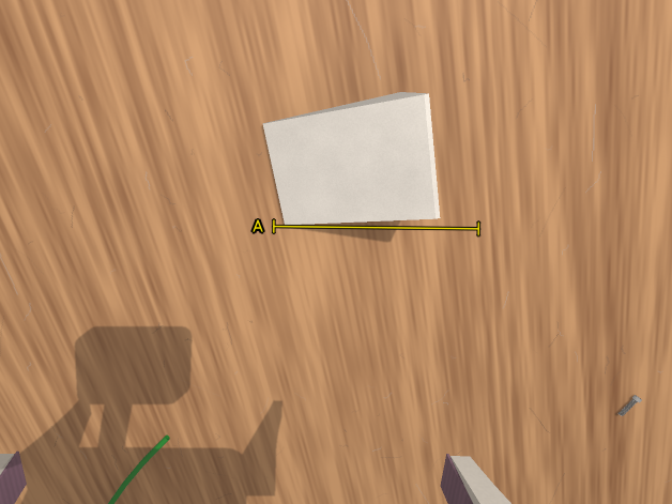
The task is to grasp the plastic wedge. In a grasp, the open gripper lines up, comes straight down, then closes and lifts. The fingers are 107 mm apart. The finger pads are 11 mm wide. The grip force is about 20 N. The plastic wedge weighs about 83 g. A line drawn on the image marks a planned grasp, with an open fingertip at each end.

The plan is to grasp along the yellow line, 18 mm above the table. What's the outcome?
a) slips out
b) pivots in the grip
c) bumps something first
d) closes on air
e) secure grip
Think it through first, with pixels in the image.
Open fingertips: [273, 226] and [478, 228]
Way in: clear.
The fingers overlap it by 7 mm from their tips.
They meet a corner or a slope.
That's too steep for friction to hold.
Answer: a
